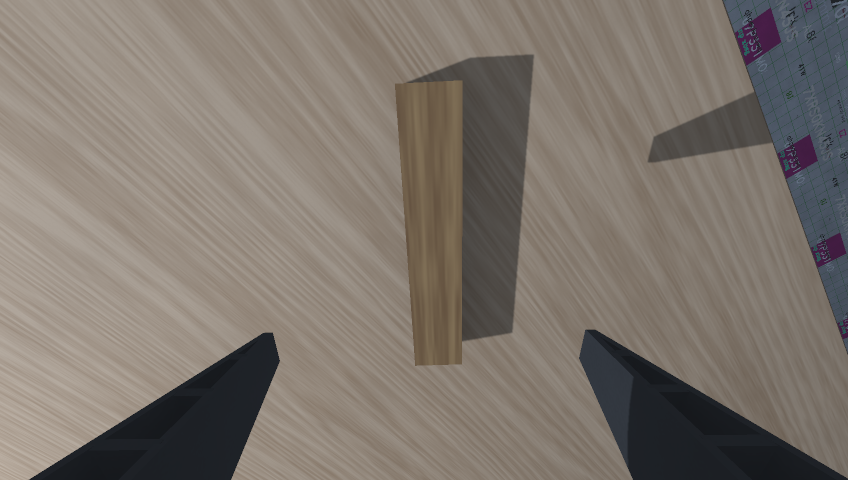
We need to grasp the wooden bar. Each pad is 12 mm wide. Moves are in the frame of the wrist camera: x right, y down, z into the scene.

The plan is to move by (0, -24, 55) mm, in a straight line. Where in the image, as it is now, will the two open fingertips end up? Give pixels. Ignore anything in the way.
(326, 263) and (528, 261)

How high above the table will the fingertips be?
35 mm

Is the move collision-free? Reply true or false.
true

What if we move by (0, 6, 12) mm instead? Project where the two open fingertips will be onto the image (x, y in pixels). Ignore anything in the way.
(291, 352) and (565, 349)

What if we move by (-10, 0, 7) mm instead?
(258, 340) and (544, 337)

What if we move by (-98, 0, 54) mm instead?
(127, 311) and (330, 309)

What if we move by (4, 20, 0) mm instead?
(287, 406) and (593, 404)
